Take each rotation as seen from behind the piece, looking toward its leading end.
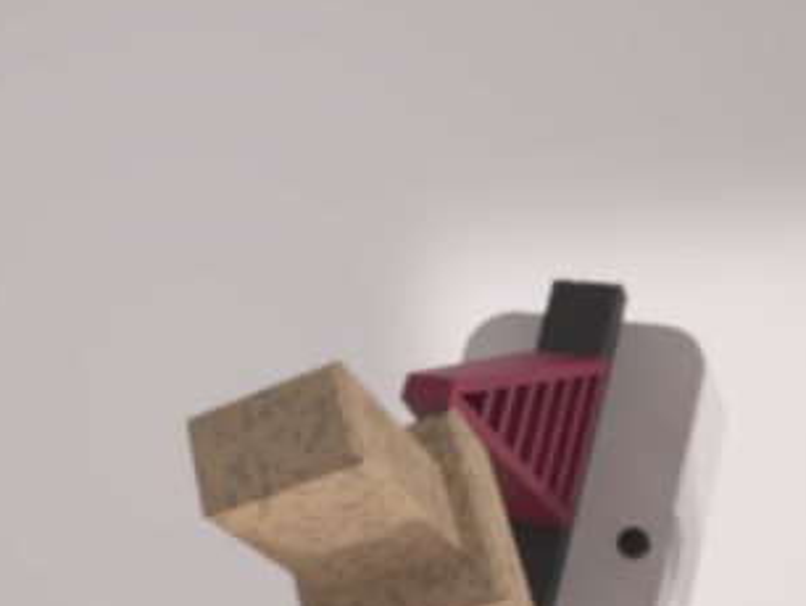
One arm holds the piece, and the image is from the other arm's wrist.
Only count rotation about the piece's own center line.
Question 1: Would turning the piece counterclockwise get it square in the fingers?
Yes
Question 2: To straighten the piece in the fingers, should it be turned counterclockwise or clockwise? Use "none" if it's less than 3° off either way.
Counterclockwise
